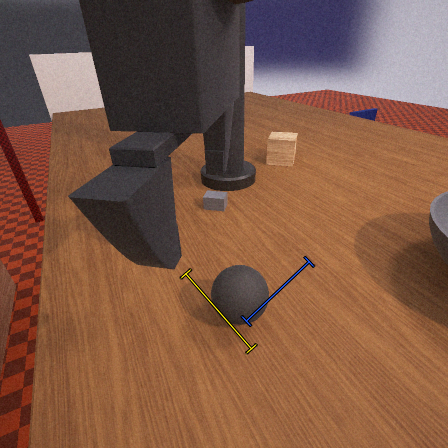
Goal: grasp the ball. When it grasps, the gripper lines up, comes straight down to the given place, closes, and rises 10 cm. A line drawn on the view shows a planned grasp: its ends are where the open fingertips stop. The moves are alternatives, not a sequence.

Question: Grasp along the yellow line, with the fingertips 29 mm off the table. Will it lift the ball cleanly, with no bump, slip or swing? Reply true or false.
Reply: false

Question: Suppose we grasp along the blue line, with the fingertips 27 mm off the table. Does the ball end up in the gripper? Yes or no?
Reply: No
